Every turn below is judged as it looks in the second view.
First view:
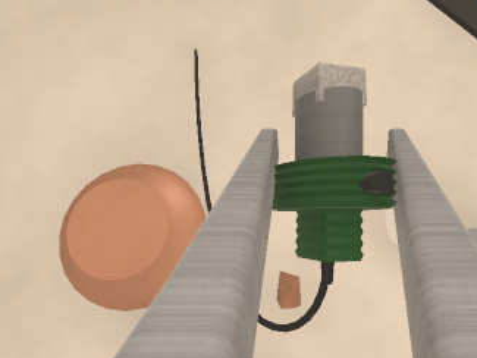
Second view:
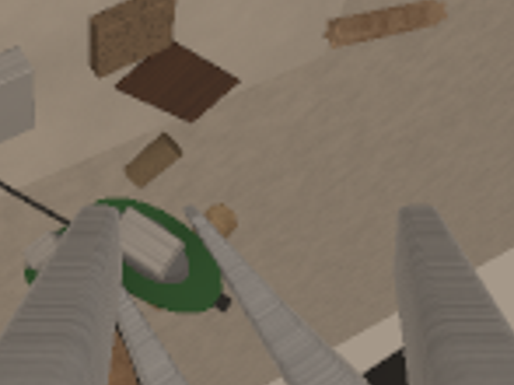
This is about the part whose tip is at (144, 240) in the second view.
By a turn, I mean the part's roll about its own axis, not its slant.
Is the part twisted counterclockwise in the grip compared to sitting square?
Yes
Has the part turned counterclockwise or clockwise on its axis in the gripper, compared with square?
Counterclockwise
